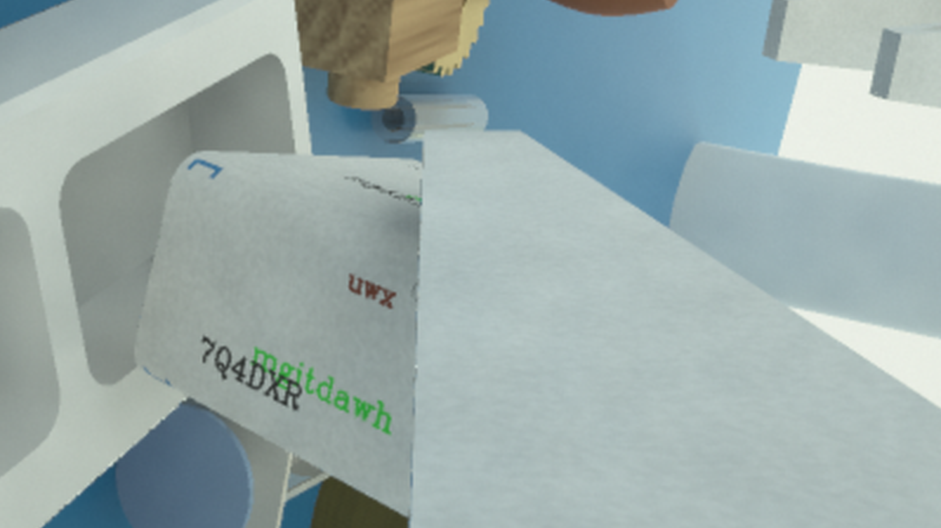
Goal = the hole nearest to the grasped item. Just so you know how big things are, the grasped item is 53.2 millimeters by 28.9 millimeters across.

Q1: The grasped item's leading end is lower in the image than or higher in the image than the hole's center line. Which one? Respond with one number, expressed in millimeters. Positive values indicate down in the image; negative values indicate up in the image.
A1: 5.3

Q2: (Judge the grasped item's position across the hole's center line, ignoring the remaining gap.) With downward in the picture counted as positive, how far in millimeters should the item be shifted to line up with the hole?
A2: -5.3 mm

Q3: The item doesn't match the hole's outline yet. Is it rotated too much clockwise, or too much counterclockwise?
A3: It's rotated too much clockwise.

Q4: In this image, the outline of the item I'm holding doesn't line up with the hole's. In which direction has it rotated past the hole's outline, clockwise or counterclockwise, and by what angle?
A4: Clockwise, 20°.

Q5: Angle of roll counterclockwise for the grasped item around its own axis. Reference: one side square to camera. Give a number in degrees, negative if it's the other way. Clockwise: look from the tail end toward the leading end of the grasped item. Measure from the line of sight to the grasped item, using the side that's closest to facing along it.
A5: 16

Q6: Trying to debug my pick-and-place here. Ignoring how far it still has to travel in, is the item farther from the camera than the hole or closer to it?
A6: Farther

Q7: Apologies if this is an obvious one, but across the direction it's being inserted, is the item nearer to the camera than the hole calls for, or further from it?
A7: further

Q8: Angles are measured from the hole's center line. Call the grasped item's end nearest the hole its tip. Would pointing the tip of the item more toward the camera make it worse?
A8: No

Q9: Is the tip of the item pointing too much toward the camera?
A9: No

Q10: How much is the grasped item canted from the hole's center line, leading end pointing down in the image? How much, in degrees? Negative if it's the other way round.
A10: -13

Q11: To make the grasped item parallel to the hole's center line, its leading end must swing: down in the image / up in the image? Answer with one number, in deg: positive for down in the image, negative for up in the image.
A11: 13

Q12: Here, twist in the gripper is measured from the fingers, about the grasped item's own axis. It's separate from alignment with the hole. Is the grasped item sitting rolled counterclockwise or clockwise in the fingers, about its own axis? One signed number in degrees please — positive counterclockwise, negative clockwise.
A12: -20

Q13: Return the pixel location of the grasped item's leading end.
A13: (292, 257)

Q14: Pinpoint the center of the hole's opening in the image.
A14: (197, 206)

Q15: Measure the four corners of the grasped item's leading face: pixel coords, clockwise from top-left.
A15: (176, 149), (428, 159), (382, 341), (126, 377)

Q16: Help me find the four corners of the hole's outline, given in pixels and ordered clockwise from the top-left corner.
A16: (52, 175), (282, 44), (305, 230), (94, 401)

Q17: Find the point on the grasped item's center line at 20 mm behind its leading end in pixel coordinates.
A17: (408, 307)

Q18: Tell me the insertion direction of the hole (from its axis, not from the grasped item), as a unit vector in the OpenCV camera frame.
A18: [-0.87, -0.07, 0.48]

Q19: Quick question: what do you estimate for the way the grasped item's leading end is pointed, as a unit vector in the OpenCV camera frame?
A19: [-0.74, -0.28, 0.61]

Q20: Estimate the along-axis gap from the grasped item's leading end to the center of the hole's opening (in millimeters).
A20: 12.4 mm

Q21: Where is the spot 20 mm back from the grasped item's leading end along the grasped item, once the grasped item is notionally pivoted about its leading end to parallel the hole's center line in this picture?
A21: (427, 274)

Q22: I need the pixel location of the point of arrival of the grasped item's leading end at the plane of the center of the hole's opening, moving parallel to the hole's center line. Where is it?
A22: (215, 247)

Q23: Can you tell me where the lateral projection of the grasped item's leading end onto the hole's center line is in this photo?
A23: (275, 215)
